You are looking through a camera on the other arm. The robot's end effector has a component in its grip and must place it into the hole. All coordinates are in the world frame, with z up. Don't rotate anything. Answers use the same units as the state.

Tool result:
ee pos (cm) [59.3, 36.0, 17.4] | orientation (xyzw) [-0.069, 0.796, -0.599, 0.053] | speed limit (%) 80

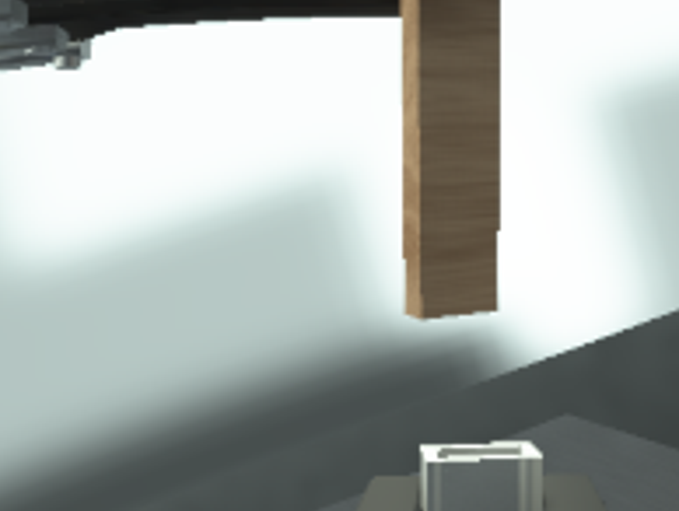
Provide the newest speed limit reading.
80%
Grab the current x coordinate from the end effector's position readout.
59.3
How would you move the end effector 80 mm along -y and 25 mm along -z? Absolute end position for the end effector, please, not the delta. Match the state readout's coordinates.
[59.3, 28.0, 14.9]
